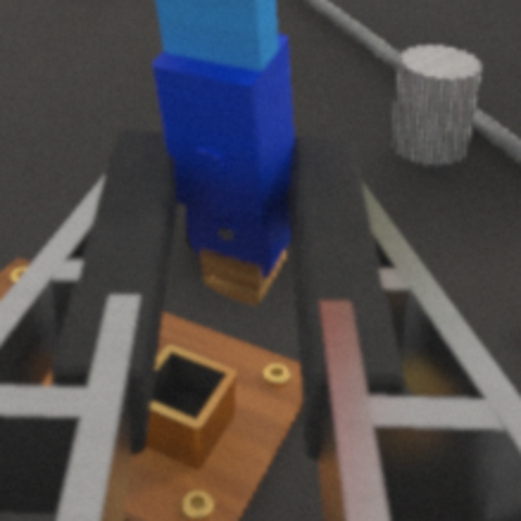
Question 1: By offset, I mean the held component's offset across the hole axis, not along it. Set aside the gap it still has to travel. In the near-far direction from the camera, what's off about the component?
It's too far from the camera.
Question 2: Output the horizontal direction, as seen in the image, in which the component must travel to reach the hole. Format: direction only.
left
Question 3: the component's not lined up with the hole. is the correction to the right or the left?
to the left
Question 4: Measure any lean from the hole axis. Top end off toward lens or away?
toward
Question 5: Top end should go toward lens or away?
away
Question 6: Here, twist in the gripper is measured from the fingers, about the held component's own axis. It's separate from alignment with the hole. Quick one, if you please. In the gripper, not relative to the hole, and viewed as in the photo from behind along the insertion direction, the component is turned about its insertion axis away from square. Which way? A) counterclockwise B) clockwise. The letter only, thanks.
B
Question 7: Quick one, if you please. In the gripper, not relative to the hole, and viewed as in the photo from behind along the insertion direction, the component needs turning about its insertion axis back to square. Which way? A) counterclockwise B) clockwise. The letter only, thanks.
A
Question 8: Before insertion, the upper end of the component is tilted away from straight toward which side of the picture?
Left
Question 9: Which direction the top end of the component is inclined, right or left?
It is inclined to the left.
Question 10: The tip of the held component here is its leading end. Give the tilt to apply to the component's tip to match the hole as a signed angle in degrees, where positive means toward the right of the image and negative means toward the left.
-6°
